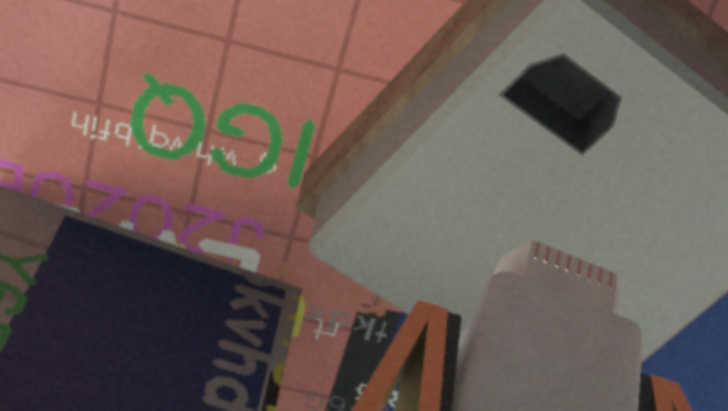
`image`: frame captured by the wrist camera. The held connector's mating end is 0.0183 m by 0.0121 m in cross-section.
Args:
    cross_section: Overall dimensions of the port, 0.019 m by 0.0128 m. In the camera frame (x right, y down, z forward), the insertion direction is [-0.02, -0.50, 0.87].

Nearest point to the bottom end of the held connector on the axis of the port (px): (582, 296)
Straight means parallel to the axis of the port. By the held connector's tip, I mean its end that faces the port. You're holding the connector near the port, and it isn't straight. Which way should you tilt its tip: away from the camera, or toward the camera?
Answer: toward
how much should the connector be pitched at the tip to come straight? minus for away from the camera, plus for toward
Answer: +3°
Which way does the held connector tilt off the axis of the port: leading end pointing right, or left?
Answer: Right
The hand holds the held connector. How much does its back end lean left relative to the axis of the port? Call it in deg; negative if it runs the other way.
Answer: 8
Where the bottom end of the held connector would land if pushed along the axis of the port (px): (548, 92)
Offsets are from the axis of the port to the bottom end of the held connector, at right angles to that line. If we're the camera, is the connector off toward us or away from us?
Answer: toward us
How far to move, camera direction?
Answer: 2.1 mm away from the camera.
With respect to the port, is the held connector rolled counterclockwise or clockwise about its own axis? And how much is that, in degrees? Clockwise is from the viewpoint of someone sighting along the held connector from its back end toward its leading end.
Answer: Counterclockwise, 19°
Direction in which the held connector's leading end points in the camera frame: [0.12, -0.45, 0.88]
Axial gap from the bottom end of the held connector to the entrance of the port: 52.4 mm
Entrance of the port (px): (566, 100)
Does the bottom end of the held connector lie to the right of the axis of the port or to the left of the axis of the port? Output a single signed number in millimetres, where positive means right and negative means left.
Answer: -3.2
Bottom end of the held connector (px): (558, 286)
